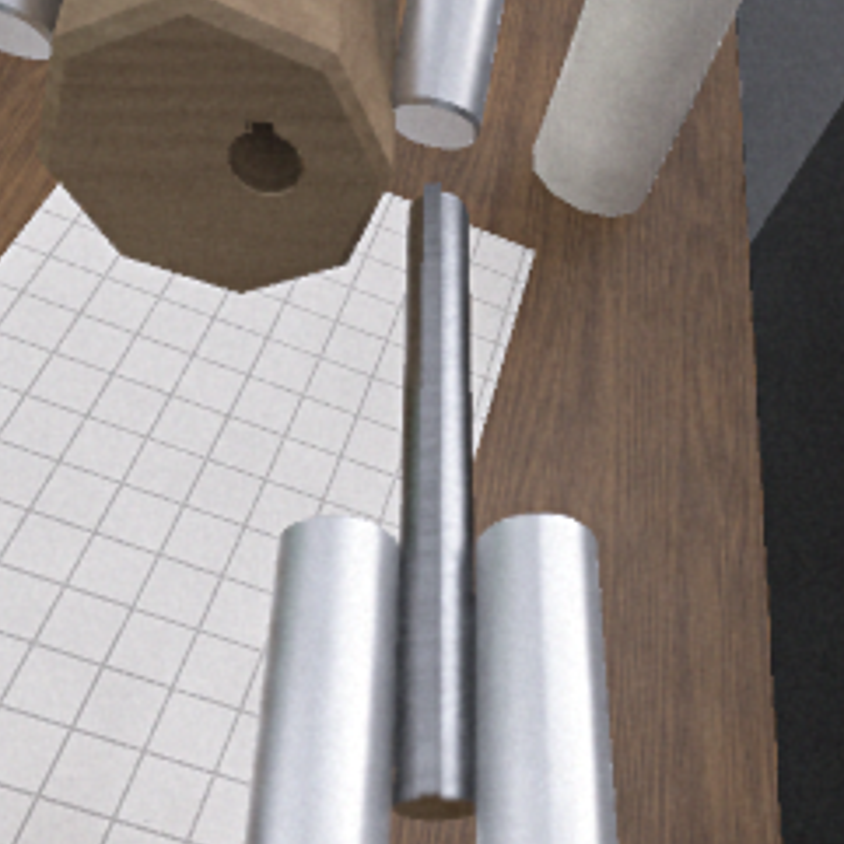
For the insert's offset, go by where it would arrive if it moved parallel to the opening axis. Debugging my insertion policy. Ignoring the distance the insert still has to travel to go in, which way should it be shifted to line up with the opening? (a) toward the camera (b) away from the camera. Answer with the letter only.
a

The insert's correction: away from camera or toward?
Toward the camera.

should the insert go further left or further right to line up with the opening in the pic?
further left

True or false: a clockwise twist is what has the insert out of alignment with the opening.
False

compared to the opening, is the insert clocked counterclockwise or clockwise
counterclockwise

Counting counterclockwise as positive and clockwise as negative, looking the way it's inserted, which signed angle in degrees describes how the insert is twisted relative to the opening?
10.6°
